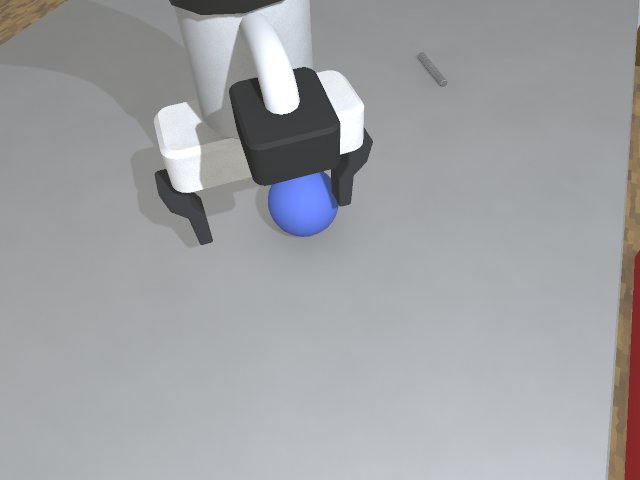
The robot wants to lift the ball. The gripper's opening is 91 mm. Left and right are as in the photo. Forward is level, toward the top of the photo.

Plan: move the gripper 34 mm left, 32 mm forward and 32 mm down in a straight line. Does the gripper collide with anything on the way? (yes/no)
yes
